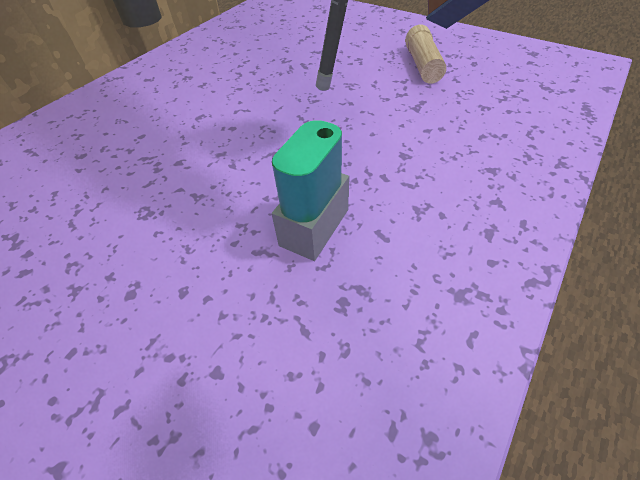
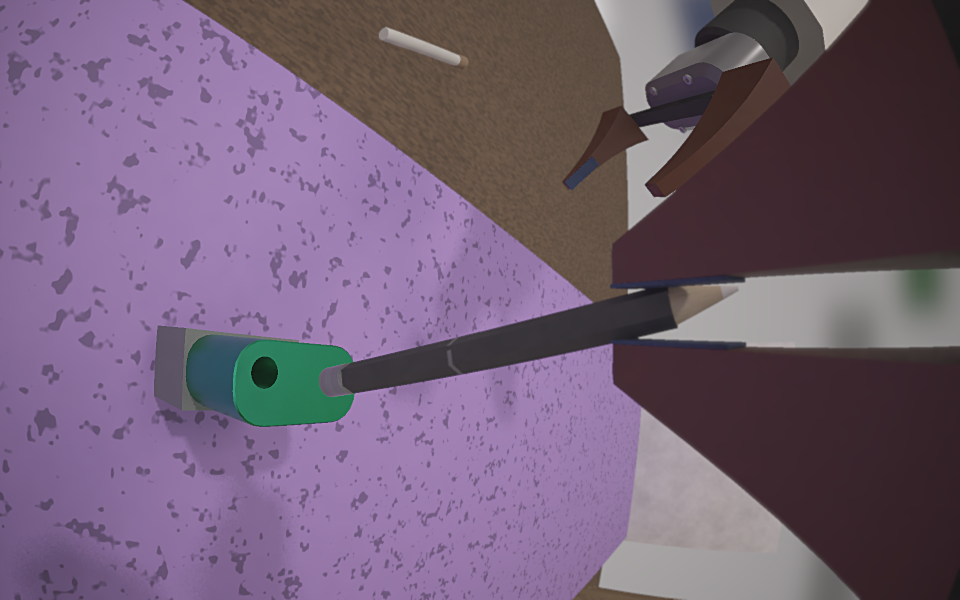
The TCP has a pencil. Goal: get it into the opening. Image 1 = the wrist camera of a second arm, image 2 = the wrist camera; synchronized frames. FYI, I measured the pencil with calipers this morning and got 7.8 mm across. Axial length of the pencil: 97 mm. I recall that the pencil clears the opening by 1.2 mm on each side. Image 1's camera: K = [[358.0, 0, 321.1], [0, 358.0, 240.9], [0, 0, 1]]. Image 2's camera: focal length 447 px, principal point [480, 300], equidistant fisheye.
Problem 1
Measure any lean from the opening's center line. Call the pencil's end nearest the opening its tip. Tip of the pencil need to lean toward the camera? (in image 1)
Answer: Yes
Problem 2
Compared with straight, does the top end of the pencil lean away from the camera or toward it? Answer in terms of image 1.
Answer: toward
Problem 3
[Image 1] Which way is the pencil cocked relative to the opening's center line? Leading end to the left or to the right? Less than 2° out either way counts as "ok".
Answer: left
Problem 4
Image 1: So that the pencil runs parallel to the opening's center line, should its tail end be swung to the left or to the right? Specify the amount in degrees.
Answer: left, 12°
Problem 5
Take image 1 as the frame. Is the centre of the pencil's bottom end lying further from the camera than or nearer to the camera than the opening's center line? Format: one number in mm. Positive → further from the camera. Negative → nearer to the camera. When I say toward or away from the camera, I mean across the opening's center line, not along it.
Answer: -1
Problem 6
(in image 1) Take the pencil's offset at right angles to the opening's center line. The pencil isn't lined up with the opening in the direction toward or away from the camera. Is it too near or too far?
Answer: Too near
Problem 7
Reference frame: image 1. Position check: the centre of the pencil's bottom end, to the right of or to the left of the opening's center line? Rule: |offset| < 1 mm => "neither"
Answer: neither
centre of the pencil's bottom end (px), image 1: [322, 87]
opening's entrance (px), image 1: [325, 133]
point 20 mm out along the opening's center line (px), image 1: [323, 102]
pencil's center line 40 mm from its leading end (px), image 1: [338, 6]
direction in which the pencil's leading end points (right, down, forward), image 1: [-0.17, 0.53, 0.83]
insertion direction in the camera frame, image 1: [0.04, 0.61, 0.80]
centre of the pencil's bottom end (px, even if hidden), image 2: [328, 382]
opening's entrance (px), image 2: [264, 372]
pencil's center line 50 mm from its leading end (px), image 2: [489, 349]
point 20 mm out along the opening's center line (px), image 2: [302, 379]
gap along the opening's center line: 30 mm
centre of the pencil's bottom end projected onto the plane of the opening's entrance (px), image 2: [268, 372]
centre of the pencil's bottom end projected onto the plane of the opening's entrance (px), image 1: [324, 134]
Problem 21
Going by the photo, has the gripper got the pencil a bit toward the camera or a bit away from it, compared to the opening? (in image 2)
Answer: A bit away from the camera, 1 mm.
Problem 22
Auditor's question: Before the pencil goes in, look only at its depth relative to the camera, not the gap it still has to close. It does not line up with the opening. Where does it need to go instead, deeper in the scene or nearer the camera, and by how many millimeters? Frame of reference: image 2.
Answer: Nearer the camera, 1 mm
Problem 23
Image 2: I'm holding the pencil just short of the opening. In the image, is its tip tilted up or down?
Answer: Down
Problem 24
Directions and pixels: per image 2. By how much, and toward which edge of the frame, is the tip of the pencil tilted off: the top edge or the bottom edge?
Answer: 13° toward the bottom edge
